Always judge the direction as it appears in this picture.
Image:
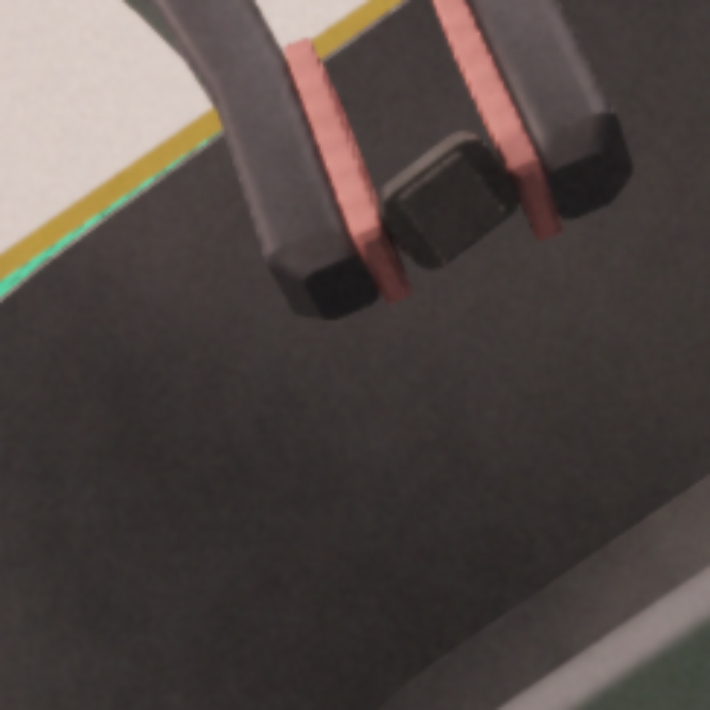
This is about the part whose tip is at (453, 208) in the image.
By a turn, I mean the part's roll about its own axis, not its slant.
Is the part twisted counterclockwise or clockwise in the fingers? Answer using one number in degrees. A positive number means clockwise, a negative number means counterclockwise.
-14
